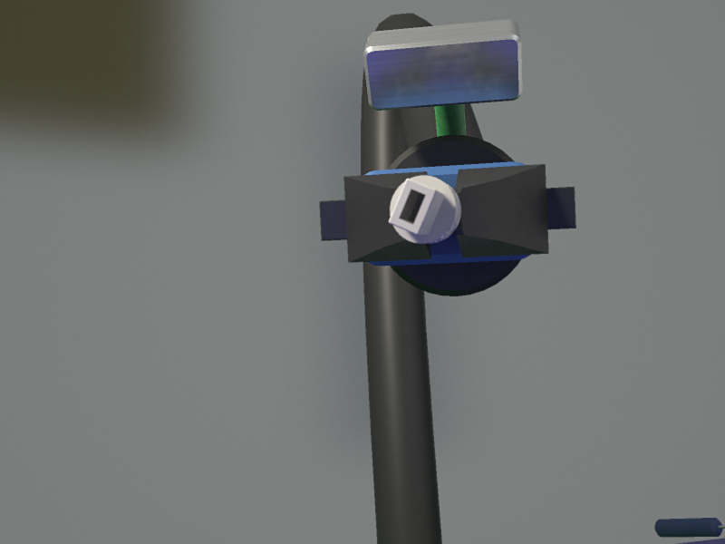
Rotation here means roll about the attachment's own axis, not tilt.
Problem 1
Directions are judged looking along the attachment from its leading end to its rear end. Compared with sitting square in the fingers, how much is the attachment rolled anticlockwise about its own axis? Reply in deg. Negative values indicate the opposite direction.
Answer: -25.7

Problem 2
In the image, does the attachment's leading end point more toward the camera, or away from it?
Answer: toward
